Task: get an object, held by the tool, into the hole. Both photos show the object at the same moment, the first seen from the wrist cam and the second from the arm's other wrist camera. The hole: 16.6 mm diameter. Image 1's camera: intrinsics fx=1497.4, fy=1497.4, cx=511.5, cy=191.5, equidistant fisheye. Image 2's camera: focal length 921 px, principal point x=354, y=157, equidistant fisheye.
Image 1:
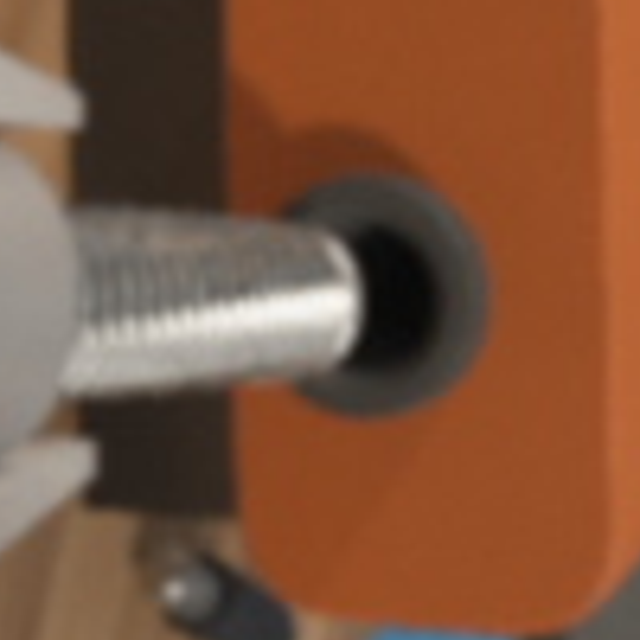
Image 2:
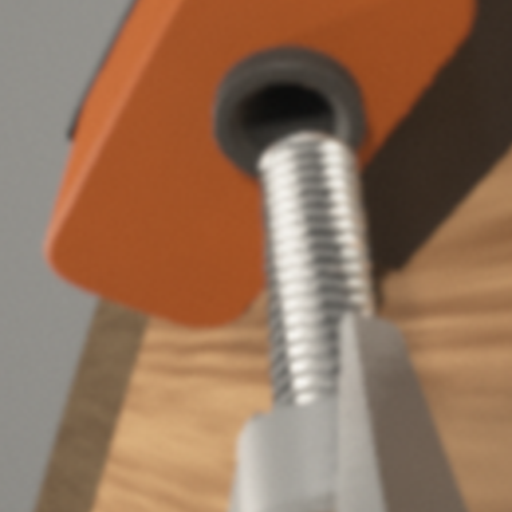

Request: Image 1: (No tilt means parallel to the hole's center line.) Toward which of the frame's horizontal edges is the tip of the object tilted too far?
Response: Toward the bottom edge
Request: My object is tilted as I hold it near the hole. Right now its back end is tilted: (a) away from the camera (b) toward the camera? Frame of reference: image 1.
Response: a
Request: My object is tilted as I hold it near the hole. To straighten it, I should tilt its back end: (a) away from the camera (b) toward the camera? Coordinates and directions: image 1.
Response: b
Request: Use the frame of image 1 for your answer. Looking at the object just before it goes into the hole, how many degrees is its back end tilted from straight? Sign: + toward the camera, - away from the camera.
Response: -5°
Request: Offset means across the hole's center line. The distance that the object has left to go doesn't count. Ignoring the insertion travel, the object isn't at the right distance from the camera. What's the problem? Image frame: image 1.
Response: It's too far from the camera.
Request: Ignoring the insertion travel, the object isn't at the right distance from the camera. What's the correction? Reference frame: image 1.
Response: Bring it closer to the camera.
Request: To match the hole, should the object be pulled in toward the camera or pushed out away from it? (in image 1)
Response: Pulled in
